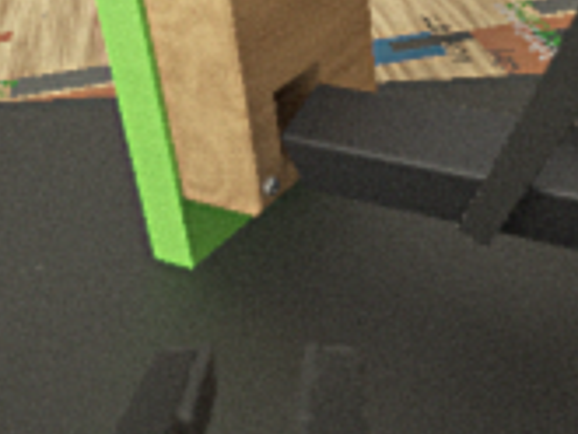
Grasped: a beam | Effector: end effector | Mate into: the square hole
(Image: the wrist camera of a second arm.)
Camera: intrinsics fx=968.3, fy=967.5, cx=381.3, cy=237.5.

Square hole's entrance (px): [301, 113]
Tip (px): [312, 136]
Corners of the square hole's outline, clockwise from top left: [272, 92], [319, 59], [326, 133], [283, 168]
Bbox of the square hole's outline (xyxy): [272, 59, 326, 168]
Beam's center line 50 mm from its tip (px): [494, 172]
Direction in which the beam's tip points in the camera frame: [-0.87, -0.21, 0.45]
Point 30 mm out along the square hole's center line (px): [408, 134]
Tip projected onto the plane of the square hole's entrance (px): [311, 136]

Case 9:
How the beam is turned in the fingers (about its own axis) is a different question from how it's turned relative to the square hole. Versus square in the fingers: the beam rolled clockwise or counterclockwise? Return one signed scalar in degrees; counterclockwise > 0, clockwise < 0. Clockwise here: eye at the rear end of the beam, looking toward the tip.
11.3

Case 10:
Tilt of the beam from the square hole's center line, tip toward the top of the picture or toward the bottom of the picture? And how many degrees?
Down, 0.3°

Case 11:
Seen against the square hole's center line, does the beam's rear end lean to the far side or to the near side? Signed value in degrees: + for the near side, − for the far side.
0.8

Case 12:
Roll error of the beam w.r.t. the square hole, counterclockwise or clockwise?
Counterclockwise

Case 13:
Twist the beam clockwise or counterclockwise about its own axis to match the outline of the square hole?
Clockwise

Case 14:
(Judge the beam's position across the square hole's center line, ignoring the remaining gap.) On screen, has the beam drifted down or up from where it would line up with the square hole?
Down

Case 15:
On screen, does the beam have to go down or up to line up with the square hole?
Up

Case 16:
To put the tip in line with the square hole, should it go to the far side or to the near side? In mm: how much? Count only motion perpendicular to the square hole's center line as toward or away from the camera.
Near side, 6.8 mm

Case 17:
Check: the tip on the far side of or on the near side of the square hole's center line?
Far side
